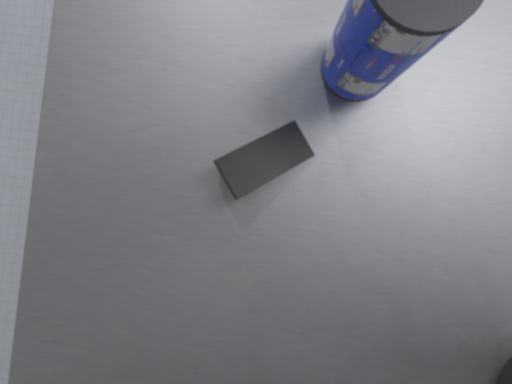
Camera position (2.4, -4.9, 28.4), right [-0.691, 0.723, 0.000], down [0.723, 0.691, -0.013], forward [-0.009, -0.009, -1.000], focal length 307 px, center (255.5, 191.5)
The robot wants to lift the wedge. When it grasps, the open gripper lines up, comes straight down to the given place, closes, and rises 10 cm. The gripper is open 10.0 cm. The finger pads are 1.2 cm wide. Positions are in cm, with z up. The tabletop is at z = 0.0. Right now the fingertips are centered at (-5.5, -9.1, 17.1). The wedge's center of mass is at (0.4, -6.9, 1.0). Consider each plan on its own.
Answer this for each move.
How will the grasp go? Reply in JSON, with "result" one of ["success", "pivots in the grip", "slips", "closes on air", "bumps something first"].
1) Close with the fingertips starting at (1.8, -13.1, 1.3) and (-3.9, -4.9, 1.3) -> {"result": "slips"}
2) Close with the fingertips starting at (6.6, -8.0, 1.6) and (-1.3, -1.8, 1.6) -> {"result": "slips"}
